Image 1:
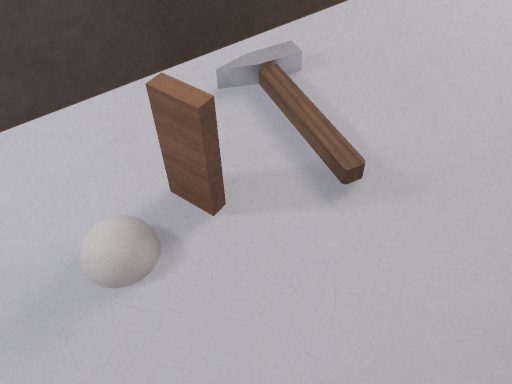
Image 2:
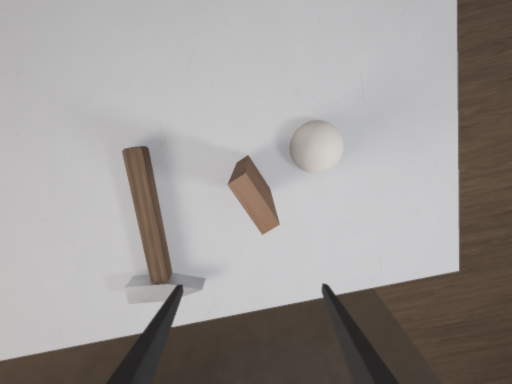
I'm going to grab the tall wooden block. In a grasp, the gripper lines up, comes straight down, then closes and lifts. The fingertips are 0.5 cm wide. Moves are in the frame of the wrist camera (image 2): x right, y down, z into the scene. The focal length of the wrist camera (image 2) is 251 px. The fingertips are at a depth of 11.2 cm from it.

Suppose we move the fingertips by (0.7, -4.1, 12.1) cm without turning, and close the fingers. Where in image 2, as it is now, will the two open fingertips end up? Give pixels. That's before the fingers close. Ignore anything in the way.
(228, 193) and (295, 194)

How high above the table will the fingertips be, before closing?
9.6 cm

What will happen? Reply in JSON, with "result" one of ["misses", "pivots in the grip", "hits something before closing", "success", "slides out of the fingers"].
{"result": "success"}
